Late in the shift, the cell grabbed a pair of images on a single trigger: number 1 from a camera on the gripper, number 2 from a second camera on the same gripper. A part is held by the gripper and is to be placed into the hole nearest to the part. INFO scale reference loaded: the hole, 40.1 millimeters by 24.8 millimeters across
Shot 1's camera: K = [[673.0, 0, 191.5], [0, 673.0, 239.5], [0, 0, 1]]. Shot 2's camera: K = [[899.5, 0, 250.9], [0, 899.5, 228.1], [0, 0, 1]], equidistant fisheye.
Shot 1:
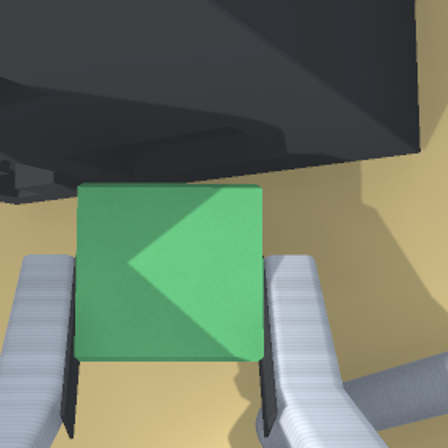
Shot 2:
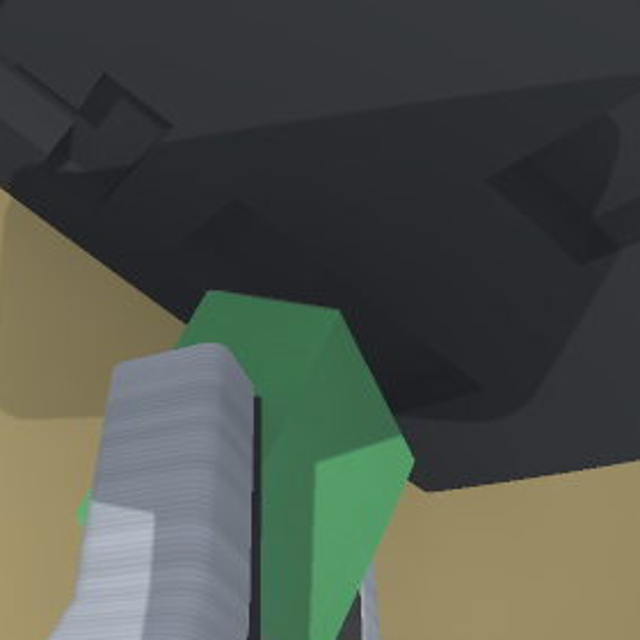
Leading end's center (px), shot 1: [170, 191]
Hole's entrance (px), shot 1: [175, 156]
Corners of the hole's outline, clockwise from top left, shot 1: [56, 156], [230, 126], [294, 155], [134, 177]
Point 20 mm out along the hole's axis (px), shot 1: [174, 256]
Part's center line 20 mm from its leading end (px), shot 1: [169, 297]
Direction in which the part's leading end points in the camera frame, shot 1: [0.00, -0.99, 0.11]
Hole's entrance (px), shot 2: [316, 323]
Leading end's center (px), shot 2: [321, 376]
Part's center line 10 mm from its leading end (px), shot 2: [287, 446]
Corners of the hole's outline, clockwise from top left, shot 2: [156, 260], [236, 197], [486, 390], [376, 419]
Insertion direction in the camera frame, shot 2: [0.43, -0.74, 0.51]
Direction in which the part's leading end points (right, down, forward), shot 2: [0.43, -0.74, 0.51]
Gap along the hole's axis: 8.0 mm
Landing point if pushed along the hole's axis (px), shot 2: [346, 324]
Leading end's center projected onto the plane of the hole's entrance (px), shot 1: [170, 150]
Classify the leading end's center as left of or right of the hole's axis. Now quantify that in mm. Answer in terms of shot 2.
3.6 mm right
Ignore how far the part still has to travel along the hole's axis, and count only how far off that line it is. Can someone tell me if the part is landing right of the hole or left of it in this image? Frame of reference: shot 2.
It's landing right of it.
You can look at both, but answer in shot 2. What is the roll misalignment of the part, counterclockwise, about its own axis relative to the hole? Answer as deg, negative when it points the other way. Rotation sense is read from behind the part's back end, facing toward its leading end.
-35
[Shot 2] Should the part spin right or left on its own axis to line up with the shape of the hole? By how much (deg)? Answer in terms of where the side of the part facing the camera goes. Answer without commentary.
35° left
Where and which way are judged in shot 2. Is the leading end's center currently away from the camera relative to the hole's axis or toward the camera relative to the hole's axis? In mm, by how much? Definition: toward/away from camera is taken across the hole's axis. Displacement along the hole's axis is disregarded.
3.4 mm toward
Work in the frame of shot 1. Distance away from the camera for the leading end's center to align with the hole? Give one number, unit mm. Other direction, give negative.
+4.9
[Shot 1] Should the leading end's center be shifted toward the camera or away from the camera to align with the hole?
Away
